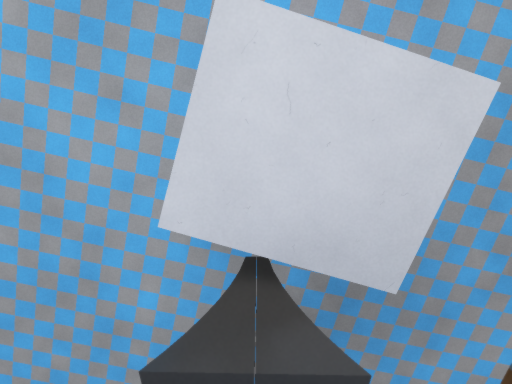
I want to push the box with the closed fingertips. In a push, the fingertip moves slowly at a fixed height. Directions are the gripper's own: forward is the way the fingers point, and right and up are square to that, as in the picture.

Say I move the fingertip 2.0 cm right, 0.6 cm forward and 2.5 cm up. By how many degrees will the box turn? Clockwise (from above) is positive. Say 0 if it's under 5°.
-14

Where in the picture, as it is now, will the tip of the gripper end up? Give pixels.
[313, 205]
